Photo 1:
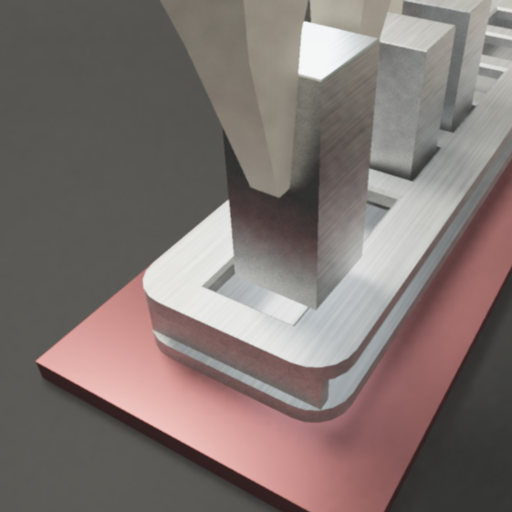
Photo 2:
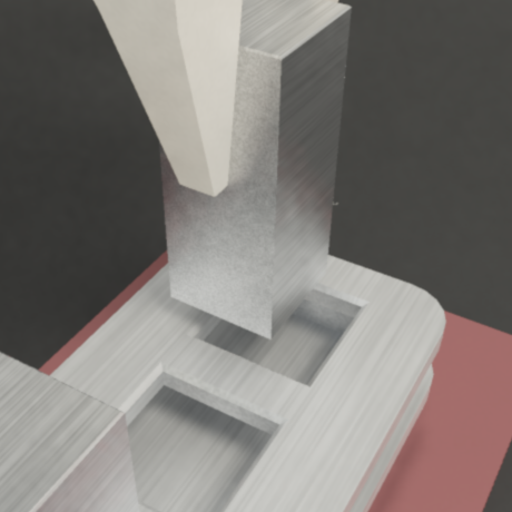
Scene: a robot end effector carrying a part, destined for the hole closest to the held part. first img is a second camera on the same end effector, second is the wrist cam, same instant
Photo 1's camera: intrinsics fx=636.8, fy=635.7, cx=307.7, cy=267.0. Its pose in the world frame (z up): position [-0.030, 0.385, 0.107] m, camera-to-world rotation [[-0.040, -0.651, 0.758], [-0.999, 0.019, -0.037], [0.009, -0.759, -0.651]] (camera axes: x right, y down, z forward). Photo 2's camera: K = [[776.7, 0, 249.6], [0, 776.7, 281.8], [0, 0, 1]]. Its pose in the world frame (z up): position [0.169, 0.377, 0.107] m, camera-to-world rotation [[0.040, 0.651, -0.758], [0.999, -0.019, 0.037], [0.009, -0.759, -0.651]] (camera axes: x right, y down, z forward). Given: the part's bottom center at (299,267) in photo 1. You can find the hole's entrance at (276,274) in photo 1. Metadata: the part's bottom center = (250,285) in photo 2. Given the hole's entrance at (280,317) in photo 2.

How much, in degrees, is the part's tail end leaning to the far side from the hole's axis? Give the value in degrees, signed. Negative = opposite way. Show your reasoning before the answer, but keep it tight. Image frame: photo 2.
If it were straight, the part would be seen about 49° from end-on
It's seen about 49° from end-on
Its tail end leans 49 - 49 = 0°
Answer: 0
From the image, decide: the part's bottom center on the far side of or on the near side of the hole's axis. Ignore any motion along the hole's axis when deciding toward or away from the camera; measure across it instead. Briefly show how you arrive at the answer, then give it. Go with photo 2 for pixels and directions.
Photo 2: bottom at (250,285), hole at (280,317)
Photo 1: bottom at (299,267), hole at (276,274)
Let g be the gap along the axis, d the offset away from photo 2's camera, and s the offset to the right in photo 2
s ≈ -5.2 mm
In photo 2 it looks 5.2 mm out along the axis: 0.73 g + 0.68 d + 0.02 s = 5.2
In photo 1 it looks 1.3 mm out along the axis: 0.75 g - 0.66 d + 0.06 s = 1.3
Solving: g = 4.6 mm, d = 2.8 mm
Answer: far side
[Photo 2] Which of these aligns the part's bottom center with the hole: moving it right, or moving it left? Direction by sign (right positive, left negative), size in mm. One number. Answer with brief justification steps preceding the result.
Bottom at (250,285), hole at (280,317)
Gap along the axis ≈ 4.6 mm
Pushed straight in, it lands at (249,305)
Its miss has a component of 30.5 px left
Scale that way ≈ 5.84 px/mm
Offset = 30.5 / 5.84 = 5.2 mm
Answer: 5.2
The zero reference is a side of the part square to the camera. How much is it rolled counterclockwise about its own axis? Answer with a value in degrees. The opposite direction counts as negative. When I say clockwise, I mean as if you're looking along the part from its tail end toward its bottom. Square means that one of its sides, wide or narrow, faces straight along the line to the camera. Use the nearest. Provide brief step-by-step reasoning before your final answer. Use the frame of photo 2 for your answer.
Across its bottom, its midline runs from (203,266) to (299,305)
Square to the camera, that would run from (193,285) to (306,286)
So it's rolled about 31° clockwise
Answer: -31
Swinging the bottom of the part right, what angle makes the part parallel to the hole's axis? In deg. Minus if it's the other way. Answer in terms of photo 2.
0
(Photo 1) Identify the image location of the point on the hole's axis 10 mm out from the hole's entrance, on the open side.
(275,237)
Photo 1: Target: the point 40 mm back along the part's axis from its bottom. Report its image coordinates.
(300,84)
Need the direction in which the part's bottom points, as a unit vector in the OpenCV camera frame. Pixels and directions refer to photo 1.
[-0.01, 0.76, 0.65]
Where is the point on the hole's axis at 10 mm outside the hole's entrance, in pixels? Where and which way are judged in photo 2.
(282,272)
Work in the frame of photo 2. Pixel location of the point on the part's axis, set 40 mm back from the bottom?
(252,62)
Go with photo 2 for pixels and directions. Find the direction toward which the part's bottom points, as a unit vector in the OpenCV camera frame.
[-0.01, 0.76, 0.65]
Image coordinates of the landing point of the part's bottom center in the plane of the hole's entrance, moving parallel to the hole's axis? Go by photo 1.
(299,283)
